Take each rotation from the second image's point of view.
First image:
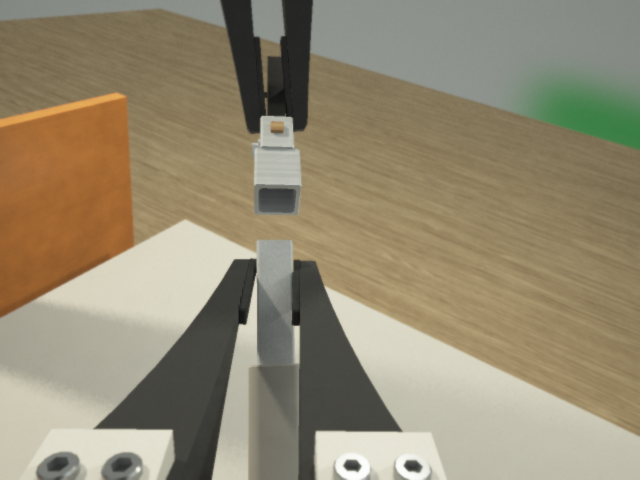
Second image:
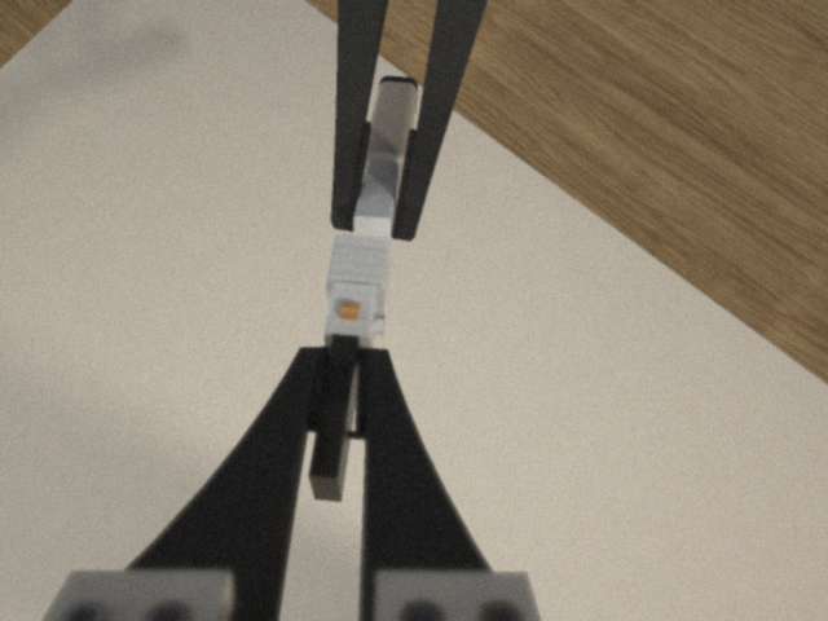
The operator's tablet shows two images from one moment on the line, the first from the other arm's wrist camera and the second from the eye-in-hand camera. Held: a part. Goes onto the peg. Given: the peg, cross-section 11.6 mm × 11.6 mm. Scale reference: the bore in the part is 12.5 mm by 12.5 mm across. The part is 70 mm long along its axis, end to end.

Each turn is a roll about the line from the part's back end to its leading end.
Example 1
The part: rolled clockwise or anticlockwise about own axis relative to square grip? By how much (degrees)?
Anticlockwise, 2°
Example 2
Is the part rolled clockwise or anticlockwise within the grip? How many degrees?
Anticlockwise, 2°
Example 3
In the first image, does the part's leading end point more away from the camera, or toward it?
Toward
